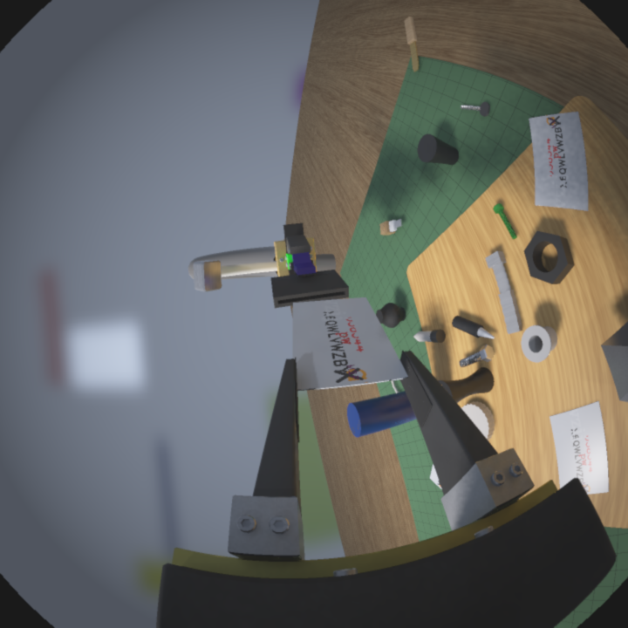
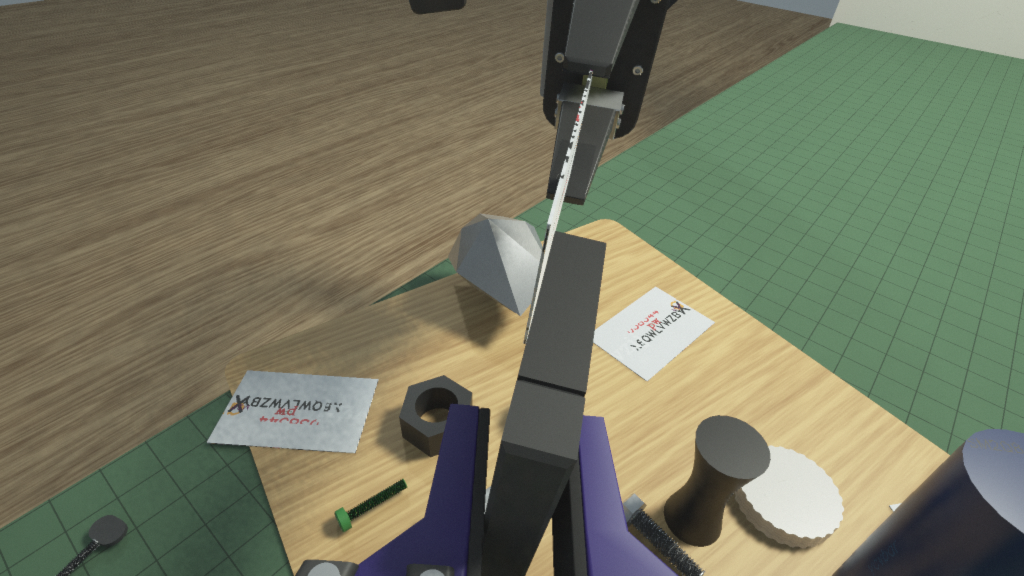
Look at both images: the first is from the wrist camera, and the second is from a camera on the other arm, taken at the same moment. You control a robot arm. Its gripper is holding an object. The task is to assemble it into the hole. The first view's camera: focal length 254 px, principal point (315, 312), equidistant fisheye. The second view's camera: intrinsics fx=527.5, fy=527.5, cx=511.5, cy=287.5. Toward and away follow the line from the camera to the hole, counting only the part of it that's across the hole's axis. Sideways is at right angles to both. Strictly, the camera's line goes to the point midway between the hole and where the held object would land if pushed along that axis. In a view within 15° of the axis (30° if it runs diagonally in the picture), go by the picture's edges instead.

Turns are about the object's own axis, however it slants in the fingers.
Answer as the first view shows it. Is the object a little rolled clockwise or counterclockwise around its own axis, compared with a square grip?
counterclockwise
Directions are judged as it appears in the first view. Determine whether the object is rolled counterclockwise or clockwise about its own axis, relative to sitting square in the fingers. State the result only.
counterclockwise
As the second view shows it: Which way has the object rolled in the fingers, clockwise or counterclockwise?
clockwise
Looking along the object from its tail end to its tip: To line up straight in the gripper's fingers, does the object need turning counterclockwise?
no
